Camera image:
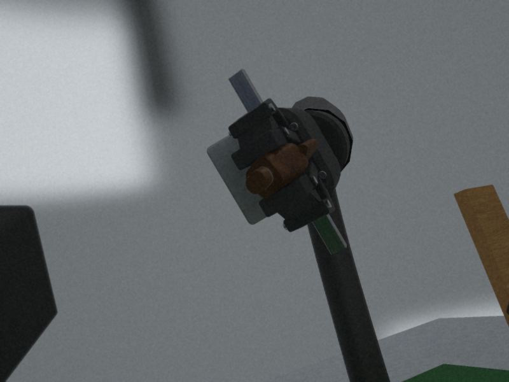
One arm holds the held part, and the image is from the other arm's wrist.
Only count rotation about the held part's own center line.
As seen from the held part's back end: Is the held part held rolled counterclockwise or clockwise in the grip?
clockwise
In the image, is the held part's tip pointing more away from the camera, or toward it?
toward
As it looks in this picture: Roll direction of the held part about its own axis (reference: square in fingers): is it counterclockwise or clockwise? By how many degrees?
counterclockwise, 13°
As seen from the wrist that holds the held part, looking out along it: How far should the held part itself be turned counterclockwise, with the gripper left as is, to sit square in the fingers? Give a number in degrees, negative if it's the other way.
13
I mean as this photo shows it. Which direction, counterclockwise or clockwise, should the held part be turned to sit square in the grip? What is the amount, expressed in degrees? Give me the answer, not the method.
clockwise, 13°
